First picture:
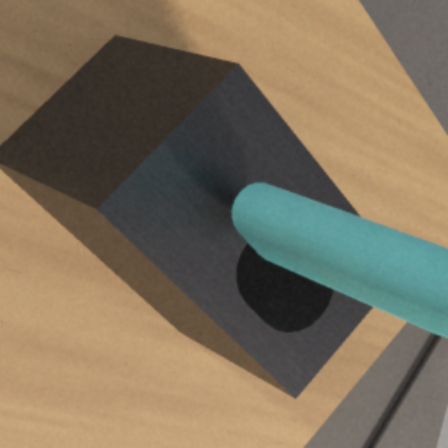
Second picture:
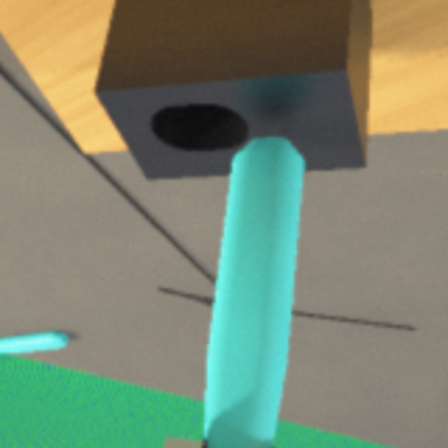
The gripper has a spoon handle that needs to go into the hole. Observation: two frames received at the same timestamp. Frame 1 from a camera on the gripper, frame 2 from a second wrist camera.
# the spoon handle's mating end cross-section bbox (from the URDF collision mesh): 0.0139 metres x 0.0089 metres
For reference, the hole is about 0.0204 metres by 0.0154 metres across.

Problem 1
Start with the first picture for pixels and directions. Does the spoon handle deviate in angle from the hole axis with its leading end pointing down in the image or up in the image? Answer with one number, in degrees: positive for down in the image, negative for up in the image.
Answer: 0
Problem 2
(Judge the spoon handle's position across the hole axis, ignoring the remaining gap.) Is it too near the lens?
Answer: Yes
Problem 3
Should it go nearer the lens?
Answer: No
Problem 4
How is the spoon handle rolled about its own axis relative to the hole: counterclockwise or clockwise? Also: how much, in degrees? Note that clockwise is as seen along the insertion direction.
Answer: 0°
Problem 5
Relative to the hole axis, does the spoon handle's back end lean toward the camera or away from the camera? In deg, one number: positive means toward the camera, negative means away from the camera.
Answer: 0
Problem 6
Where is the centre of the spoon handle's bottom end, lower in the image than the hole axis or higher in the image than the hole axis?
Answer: Higher
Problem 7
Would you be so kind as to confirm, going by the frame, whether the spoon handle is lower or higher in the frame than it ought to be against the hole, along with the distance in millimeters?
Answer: Higher, 7.2 mm
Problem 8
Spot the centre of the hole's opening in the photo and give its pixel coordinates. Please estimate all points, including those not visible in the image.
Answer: x=287, y=279
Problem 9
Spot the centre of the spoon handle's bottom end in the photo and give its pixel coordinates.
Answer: x=254, y=217
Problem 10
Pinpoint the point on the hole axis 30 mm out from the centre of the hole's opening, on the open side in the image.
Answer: x=396, y=329
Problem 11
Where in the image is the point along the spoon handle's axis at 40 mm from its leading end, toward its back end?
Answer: x=414, y=280
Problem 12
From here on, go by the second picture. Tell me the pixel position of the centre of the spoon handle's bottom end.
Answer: x=270, y=145
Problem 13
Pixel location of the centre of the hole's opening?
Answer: x=199, y=128
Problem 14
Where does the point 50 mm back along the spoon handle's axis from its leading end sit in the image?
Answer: x=244, y=385
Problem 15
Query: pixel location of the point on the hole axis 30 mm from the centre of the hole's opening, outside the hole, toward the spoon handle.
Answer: x=179, y=258
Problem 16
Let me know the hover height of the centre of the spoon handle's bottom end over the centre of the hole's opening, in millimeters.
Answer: 3.9 mm
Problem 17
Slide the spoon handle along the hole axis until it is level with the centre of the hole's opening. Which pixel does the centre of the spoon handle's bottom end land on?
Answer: x=271, y=129
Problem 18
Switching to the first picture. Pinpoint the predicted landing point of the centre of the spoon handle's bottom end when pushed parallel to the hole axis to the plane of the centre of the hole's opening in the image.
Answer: x=241, y=211
